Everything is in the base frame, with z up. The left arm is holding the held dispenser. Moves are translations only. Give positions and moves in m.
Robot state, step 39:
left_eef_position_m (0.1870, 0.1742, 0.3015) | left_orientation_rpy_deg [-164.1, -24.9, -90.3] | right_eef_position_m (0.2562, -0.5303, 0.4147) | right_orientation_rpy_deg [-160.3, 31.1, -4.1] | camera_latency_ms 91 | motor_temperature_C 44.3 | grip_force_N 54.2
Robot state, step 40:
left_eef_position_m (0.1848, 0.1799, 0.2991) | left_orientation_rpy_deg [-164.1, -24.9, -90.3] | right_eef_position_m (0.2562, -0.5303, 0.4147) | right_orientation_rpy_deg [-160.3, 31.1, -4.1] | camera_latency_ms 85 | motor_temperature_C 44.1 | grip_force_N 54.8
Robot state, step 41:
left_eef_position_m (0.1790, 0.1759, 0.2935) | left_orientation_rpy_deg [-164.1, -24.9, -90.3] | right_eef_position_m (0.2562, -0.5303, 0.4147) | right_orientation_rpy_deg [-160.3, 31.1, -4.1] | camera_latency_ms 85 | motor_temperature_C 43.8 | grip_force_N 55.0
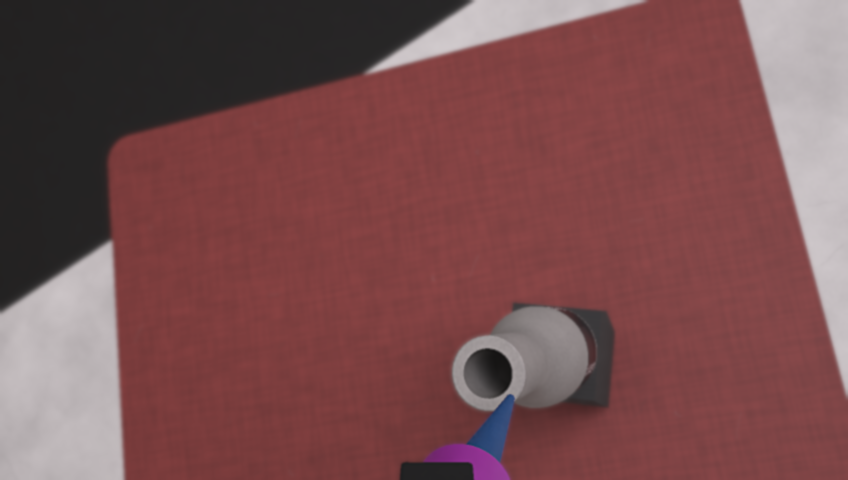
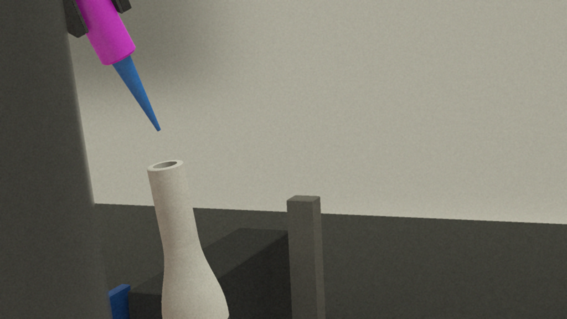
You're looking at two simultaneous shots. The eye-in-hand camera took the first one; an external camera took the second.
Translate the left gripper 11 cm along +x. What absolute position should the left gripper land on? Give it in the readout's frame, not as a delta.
(0.2890, 0.1759, 0.2935)
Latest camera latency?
85 ms
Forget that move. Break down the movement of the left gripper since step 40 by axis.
(-0.0058, -0.0040, -0.0056)
